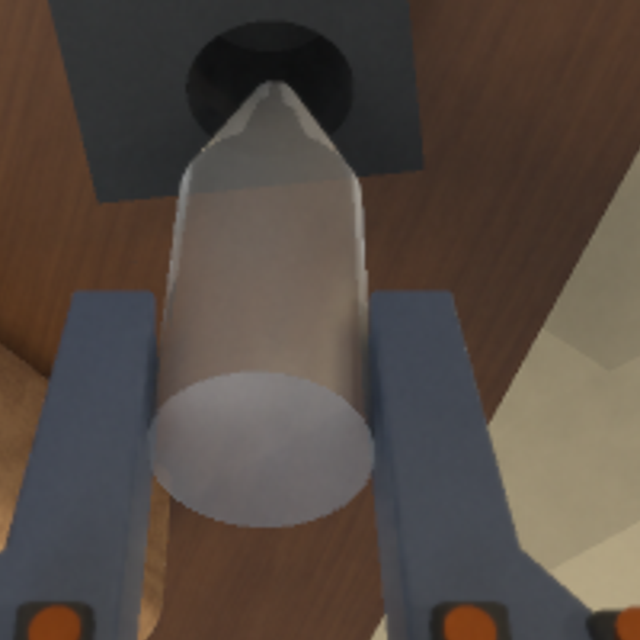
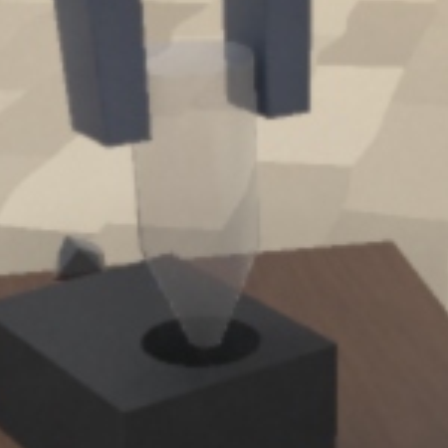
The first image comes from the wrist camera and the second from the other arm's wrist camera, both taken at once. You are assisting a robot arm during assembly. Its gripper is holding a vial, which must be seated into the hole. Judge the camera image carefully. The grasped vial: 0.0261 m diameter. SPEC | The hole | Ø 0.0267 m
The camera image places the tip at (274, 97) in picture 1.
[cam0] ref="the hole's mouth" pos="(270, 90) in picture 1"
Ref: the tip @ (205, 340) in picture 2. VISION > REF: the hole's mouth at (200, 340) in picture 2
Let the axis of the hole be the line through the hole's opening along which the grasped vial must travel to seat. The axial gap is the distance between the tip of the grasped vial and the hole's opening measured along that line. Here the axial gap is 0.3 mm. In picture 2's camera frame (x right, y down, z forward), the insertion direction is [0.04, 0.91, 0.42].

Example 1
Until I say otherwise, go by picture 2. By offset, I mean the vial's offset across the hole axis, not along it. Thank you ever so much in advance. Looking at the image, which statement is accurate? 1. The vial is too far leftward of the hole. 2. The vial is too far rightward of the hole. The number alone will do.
2

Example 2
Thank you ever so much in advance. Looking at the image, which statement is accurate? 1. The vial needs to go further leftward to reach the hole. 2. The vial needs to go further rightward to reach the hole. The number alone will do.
1

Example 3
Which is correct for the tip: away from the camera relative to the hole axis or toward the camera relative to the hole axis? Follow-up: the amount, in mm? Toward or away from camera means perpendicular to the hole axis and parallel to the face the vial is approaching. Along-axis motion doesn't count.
toward, 0.8 mm

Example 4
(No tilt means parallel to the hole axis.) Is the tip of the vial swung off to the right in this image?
Yes.

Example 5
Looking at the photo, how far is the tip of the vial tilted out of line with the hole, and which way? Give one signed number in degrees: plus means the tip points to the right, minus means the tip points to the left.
2°
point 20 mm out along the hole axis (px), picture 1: (271, 177)
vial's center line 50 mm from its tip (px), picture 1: (264, 354)
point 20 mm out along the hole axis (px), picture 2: (198, 256)
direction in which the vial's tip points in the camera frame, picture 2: [0.07, 0.90, 0.44]
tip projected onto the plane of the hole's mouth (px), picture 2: (205, 341)
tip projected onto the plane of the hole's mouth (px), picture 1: (274, 96)

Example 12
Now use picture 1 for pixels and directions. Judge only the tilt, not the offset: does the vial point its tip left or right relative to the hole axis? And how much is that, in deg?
right, 2°

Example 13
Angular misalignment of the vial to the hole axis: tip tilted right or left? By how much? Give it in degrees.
right, 2°
